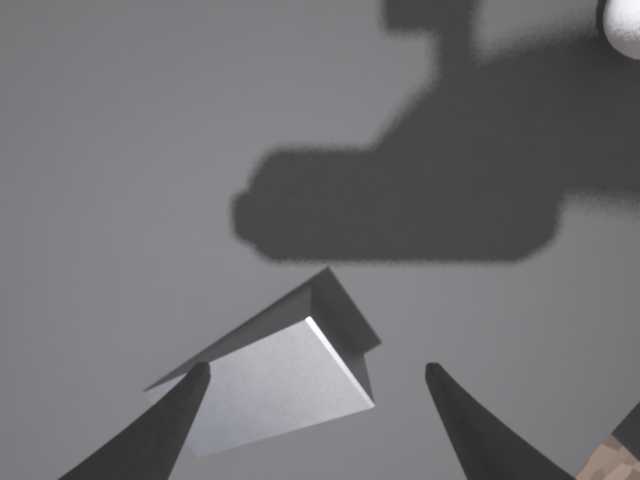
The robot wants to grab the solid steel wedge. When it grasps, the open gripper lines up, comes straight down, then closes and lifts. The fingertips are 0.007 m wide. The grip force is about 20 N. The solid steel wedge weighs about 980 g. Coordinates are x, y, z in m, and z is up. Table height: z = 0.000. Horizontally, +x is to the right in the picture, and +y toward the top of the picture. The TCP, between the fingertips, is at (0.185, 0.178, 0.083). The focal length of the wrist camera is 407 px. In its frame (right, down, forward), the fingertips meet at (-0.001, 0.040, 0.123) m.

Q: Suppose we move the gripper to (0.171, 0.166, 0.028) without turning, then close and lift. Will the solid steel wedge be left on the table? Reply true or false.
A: true

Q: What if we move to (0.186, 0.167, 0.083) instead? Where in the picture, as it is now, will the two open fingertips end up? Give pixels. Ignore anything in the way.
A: (213, 403) and (423, 403)

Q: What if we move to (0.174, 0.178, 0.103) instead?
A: (143, 413) and (398, 413)
